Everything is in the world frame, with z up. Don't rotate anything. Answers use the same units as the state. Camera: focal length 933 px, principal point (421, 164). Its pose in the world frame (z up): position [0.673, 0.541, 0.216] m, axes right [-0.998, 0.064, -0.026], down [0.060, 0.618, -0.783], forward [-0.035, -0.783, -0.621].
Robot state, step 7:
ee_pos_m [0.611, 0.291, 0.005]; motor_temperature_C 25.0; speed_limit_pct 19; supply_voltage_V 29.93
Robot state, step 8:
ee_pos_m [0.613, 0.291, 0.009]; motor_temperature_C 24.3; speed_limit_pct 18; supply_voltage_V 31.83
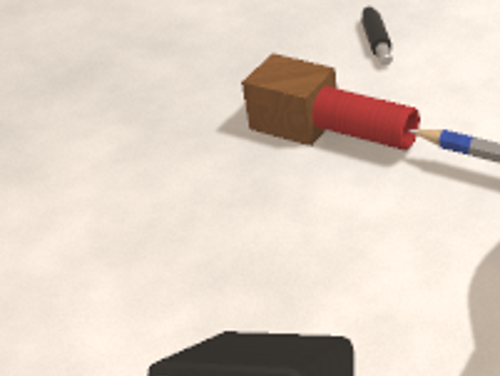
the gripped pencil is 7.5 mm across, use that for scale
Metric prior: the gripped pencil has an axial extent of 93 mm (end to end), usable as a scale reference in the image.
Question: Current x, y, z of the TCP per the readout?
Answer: [0.613, 0.291, 0.009]
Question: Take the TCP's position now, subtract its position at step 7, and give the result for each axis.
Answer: [0.002, 0.000, 0.004]
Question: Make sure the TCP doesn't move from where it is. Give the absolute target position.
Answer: [0.613, 0.291, 0.009]
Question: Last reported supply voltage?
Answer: 31.83 V
